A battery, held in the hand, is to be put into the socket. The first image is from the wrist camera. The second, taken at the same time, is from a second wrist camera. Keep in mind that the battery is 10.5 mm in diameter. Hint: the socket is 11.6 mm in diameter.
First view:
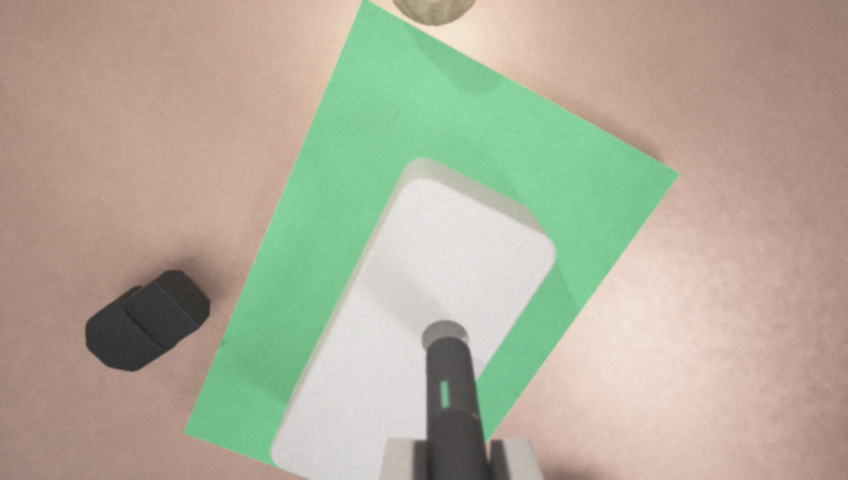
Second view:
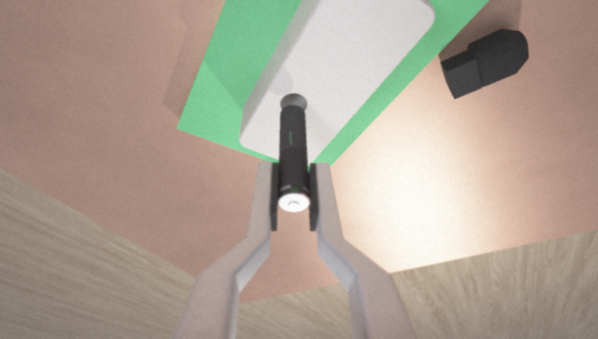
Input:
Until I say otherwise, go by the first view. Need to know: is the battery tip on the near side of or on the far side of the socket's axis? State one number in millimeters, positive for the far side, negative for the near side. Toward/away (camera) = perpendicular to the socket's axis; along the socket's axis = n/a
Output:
-0.2
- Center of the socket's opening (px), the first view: (445, 340)
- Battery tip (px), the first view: (448, 355)
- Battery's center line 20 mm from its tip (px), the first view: (453, 417)
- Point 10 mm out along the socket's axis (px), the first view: (447, 366)
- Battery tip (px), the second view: (292, 114)
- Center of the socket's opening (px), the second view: (293, 104)
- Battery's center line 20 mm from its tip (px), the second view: (293, 149)
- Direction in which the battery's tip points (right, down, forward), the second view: [-0.02, -0.75, 0.66]
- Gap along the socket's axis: 6.2 mm
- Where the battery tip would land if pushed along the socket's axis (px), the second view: (292, 104)
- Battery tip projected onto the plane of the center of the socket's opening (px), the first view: (447, 339)
